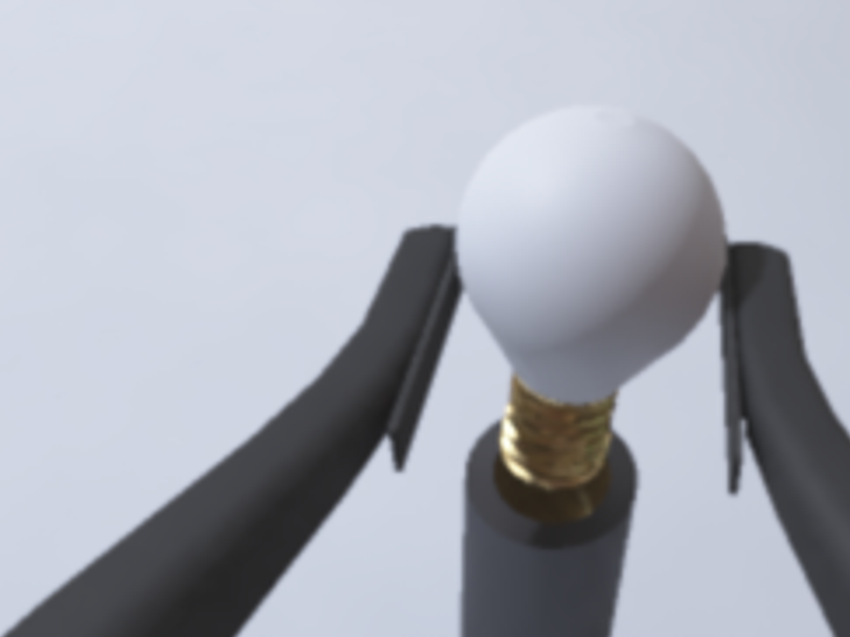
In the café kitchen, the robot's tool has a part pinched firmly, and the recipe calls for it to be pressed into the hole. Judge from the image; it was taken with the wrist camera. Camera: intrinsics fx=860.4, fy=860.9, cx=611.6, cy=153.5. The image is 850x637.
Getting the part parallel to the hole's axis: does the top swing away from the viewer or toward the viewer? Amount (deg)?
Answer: toward, 6°
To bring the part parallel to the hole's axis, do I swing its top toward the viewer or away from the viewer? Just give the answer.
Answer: toward
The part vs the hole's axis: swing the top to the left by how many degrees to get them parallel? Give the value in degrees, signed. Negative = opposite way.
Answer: 4
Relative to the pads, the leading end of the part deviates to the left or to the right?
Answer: left
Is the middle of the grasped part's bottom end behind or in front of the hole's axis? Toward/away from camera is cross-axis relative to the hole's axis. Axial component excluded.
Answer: behind
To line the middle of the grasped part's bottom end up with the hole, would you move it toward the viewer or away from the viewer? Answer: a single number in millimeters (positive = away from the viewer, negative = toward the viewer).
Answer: -2.1
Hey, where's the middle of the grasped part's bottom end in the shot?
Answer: (552, 451)
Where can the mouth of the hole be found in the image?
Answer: (552, 471)
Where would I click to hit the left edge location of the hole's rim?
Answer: (493, 466)
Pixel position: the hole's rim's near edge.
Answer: (547, 522)
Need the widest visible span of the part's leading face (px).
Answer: 103 px
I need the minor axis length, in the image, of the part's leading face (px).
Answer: 74 px
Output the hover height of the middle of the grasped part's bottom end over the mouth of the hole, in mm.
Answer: 1.4 mm
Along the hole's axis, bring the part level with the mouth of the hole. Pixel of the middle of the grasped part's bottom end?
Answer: (551, 458)
